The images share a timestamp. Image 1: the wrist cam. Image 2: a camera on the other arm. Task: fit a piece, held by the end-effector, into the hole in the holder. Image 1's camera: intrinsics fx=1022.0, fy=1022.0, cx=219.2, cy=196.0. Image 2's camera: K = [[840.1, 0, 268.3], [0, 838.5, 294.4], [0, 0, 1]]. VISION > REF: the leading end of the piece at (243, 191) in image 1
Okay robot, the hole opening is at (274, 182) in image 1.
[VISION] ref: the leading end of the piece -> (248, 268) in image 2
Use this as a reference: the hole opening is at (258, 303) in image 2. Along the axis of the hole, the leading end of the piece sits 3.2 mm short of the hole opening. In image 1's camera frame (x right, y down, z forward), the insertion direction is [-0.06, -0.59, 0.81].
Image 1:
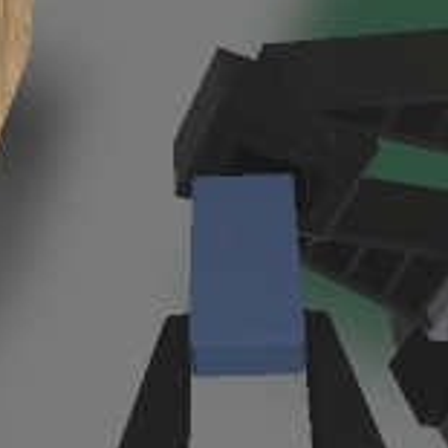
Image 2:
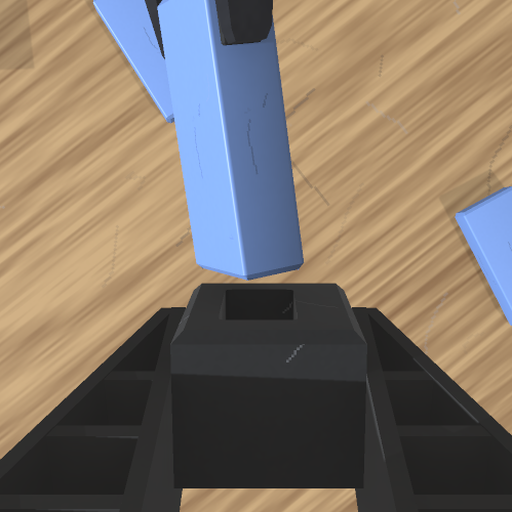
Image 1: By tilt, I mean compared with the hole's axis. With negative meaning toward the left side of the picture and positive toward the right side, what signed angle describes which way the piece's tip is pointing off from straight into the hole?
+4°

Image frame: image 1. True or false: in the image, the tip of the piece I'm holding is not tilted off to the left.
True

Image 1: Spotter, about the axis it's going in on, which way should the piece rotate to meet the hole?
Clockwise

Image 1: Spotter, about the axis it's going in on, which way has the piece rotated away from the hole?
Counterclockwise

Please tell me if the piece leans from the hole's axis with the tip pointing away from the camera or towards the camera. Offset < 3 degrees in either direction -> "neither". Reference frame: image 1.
Towards

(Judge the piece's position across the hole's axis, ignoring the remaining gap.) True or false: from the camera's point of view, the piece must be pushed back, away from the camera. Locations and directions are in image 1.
True

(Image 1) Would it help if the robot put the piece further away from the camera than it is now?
Yes
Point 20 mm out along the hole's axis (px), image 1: (288, 262)
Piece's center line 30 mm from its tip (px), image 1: (247, 340)
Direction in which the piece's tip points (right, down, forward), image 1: [0.00, -0.68, 0.73]
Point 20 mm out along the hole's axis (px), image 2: (258, 131)
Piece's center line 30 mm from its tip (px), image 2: (213, 17)
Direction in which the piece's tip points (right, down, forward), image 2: [0.13, 0.97, 0.20]
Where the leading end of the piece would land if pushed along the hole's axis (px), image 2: (248, 294)
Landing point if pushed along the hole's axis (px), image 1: (241, 179)
